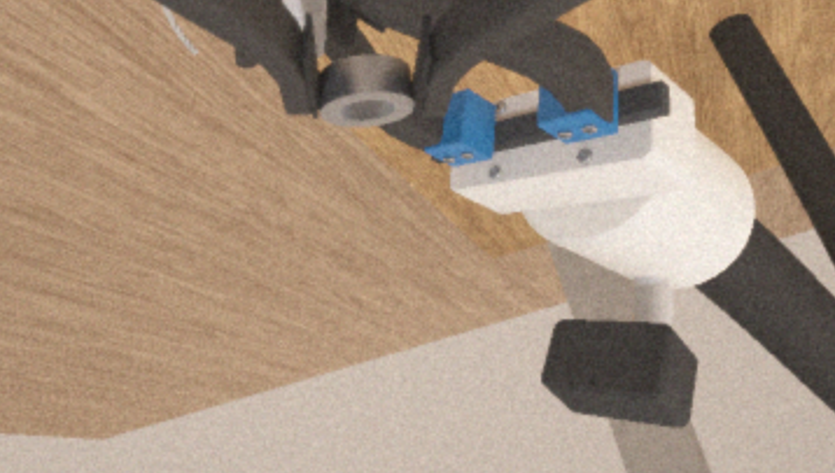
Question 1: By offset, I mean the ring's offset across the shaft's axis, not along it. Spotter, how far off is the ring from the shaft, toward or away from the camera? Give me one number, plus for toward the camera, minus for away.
+2.3 mm

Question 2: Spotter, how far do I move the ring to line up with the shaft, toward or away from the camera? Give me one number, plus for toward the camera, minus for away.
-2.3 mm

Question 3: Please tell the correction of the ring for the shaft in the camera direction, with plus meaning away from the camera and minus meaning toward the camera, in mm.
+2.3 mm

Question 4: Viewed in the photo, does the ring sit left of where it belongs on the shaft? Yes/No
No

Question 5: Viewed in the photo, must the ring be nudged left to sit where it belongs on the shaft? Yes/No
Yes

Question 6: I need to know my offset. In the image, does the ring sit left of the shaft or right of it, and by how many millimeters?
Right of it, 15.3 mm

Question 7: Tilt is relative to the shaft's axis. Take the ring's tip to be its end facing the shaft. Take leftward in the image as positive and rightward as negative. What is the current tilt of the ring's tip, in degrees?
7°
